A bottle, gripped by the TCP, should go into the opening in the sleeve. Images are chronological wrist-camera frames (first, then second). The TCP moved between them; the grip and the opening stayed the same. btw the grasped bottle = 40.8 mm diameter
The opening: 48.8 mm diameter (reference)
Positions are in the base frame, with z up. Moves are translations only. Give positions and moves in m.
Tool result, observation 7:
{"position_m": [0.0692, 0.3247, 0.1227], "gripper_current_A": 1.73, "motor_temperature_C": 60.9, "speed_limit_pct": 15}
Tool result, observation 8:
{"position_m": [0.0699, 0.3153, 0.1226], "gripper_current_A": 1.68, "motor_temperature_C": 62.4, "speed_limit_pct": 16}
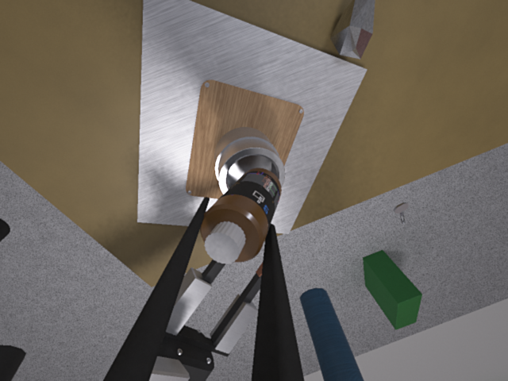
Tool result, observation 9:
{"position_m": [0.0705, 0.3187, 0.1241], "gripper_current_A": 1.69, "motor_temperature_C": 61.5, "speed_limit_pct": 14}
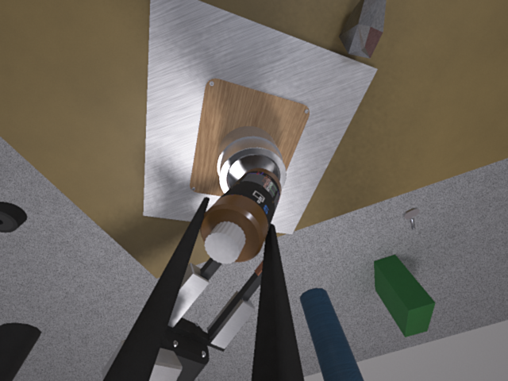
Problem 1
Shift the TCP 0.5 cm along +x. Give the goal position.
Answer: [0.0755, 0.3187, 0.1241]
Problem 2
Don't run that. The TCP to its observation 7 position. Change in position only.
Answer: [-0.0013, 0.0060, -0.0014]
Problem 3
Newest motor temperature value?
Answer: 61.5 C
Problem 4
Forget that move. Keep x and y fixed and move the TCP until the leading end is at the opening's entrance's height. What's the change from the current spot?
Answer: [0.0000, 0.0000, -0.0093]
